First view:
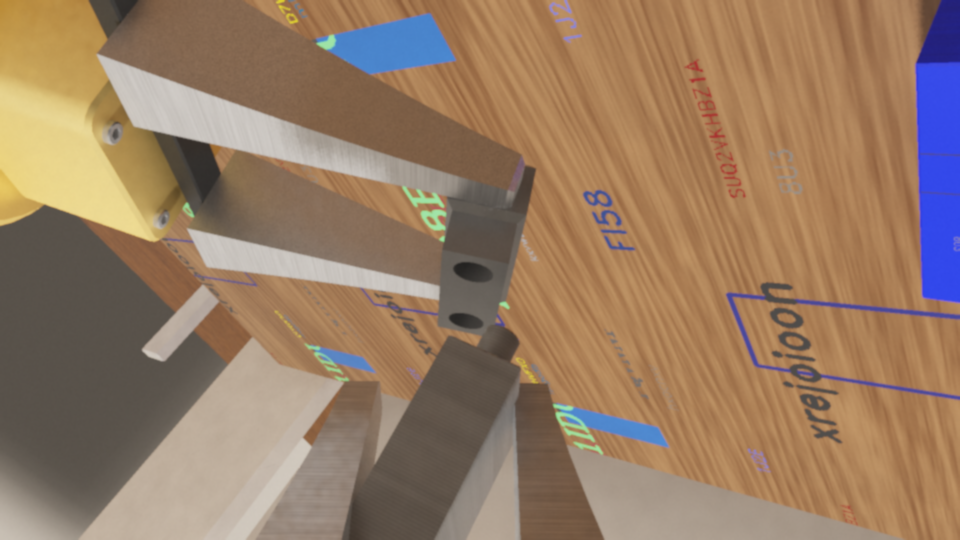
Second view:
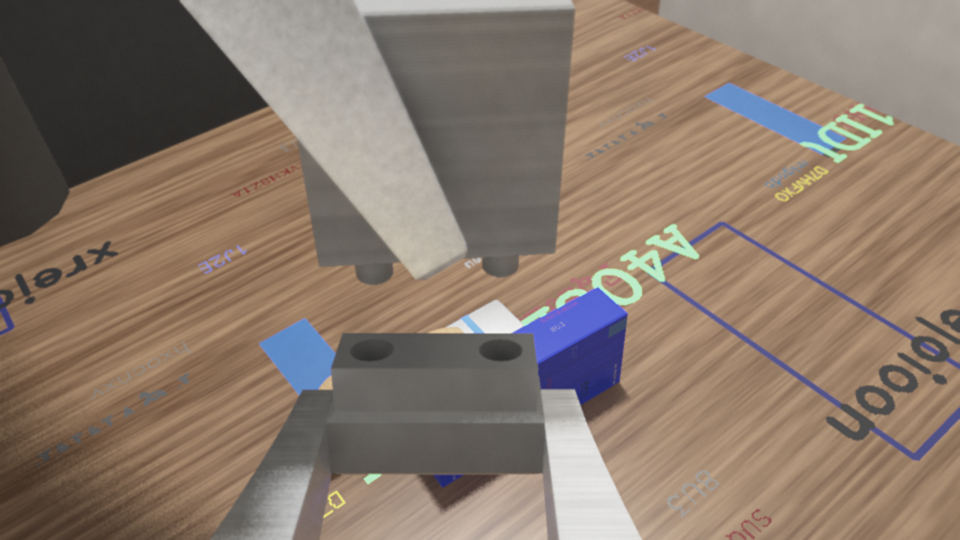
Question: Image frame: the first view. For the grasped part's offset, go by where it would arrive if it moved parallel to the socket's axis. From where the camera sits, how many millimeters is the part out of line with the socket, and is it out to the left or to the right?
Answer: 9.7 mm, to the right

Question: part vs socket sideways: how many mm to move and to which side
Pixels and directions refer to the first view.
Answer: 9.7 mm, left

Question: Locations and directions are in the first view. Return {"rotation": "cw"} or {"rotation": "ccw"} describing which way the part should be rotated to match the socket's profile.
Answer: {"rotation": "cw"}

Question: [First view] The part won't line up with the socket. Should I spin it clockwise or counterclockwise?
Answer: Spin it 5° clockwise.

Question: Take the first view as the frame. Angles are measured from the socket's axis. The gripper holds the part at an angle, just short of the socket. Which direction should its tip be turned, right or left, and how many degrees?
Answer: Left, 15 degrees

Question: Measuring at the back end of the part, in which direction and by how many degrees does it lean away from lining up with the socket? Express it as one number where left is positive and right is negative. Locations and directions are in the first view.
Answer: +15°
